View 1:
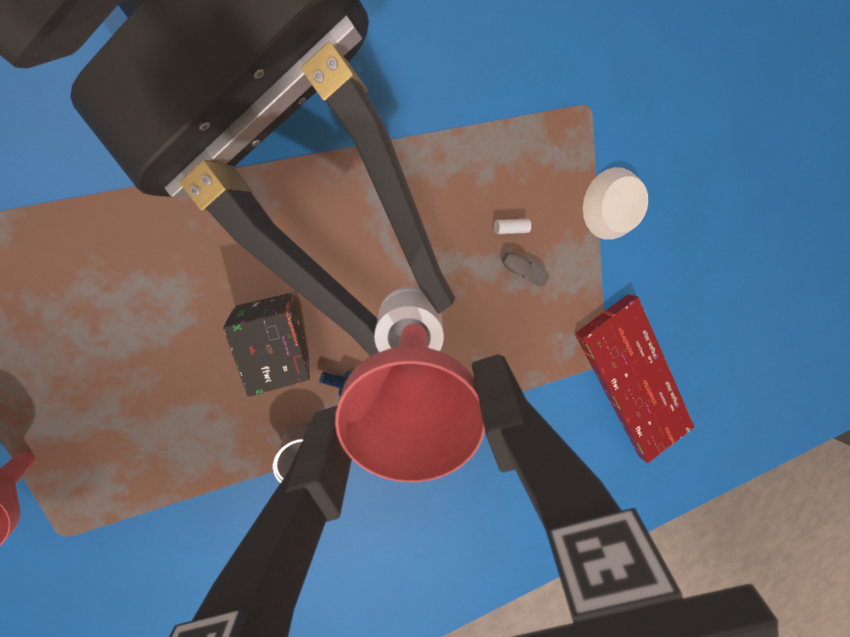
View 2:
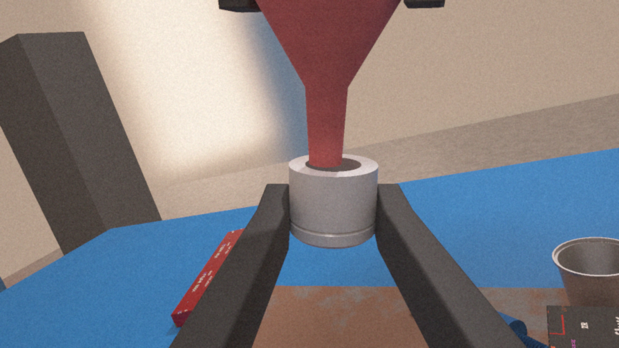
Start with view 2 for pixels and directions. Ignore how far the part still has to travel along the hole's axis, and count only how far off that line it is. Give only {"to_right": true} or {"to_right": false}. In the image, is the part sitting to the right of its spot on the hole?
{"to_right": false}

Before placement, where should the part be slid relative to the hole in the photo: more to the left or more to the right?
It should be slid more to the right.
